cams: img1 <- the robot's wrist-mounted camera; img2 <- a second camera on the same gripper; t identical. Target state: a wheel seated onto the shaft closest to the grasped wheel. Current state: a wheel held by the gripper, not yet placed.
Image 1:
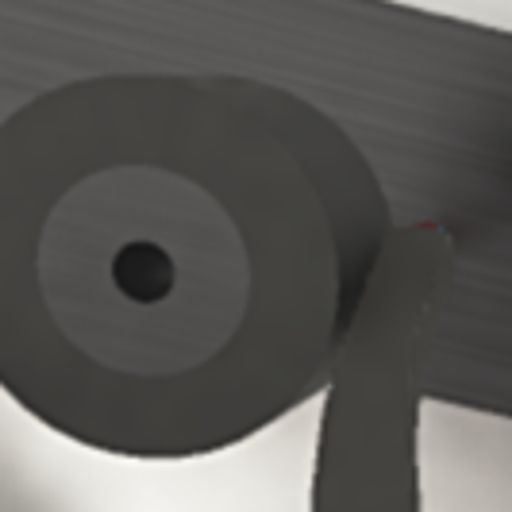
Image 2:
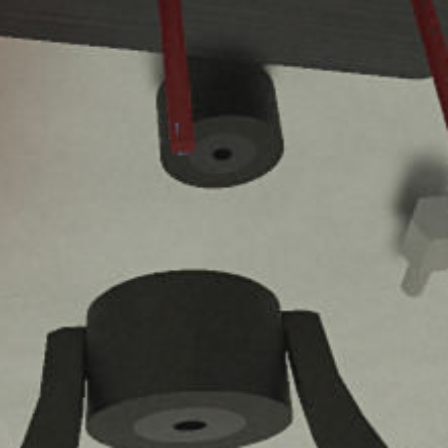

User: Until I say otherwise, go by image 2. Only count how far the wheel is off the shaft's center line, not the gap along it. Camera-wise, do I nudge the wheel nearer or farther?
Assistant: nearer
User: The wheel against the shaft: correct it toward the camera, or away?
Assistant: toward the camera
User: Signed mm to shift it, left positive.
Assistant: -2.5 mm
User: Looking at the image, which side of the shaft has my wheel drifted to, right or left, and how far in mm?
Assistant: Left, 2.5 mm
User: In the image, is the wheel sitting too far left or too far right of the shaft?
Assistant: Left
